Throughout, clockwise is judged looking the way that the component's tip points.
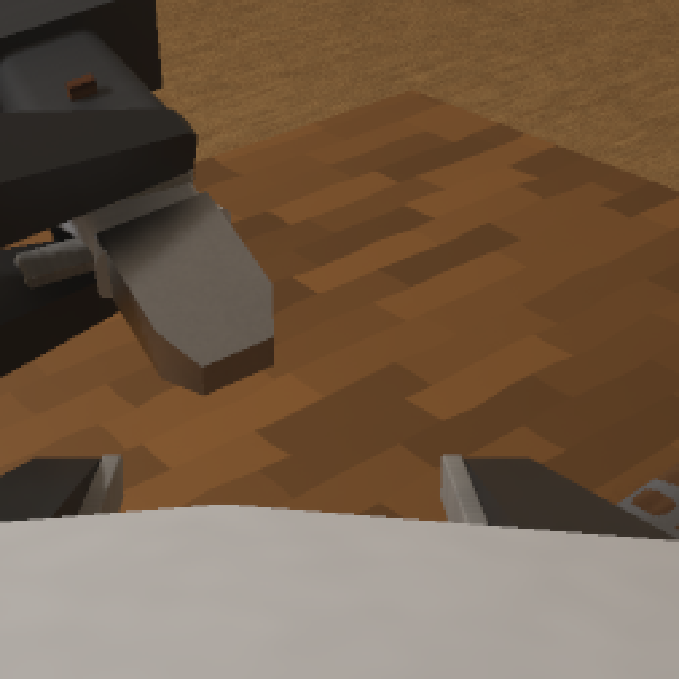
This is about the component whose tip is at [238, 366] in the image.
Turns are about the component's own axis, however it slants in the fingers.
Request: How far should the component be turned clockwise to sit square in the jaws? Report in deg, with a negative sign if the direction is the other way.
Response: -8
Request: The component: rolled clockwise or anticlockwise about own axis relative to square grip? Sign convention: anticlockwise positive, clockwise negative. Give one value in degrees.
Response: -8
